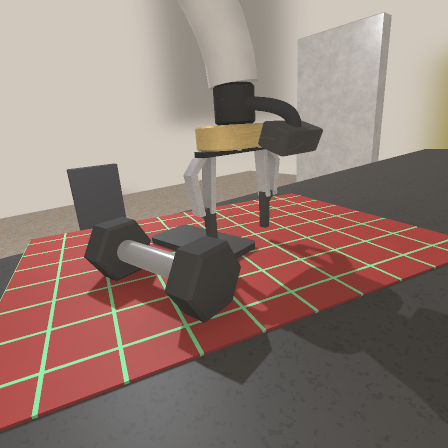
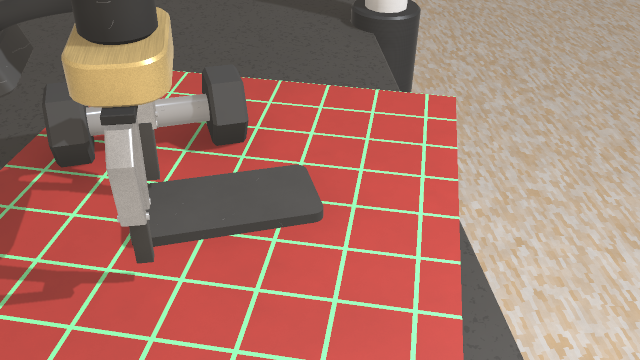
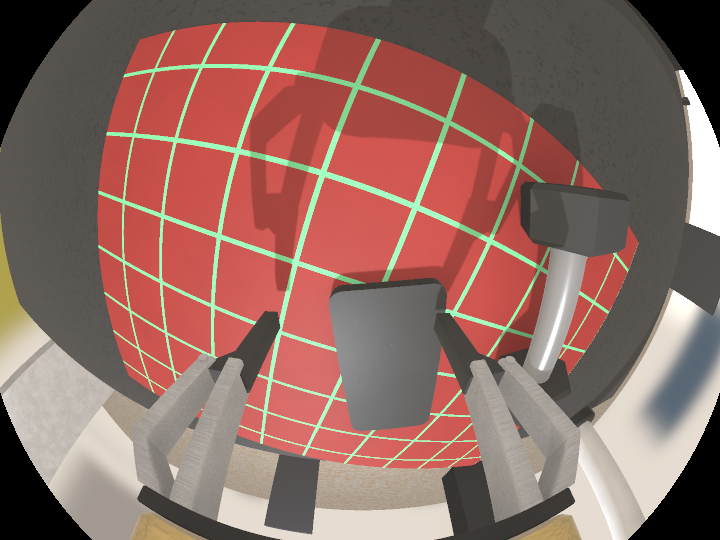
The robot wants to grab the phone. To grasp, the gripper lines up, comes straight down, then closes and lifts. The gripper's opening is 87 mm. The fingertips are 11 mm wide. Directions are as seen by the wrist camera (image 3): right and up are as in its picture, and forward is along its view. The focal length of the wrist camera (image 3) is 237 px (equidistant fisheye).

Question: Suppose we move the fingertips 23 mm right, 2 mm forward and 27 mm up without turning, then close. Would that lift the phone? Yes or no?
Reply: No

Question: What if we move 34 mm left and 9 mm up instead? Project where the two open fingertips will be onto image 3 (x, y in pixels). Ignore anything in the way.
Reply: [226, 302] and [374, 307]
